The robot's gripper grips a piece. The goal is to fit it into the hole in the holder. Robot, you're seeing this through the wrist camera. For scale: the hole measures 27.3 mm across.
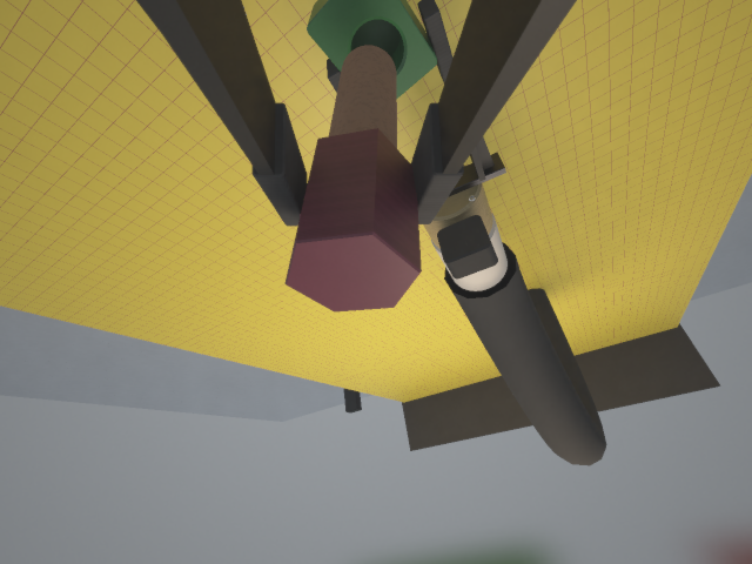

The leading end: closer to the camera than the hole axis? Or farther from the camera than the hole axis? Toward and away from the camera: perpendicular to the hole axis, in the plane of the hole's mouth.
farther
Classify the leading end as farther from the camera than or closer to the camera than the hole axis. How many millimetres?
farther, 3.0 mm
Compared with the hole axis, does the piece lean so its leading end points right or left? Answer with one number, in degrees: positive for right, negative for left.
+3
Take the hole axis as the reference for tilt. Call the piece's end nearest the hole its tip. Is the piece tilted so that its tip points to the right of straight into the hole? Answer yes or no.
yes
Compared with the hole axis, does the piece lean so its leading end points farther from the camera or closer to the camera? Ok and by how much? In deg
closer, 3 degrees
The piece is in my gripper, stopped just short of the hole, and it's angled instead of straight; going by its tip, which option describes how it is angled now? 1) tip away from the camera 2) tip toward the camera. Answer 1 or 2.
2
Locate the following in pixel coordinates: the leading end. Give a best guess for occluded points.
(368, 74)
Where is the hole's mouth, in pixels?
(377, 52)
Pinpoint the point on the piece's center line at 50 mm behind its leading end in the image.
(363, 132)
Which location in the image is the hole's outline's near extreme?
(375, 20)
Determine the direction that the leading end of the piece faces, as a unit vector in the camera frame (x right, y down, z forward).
[0.04, -0.81, 0.59]
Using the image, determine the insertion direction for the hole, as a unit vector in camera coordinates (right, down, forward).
[-0.02, -0.77, 0.63]
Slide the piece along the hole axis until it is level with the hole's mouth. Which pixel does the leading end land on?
(368, 60)
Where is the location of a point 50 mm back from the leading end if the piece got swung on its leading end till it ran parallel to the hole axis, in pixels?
(370, 126)
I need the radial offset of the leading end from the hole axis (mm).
5.7 mm
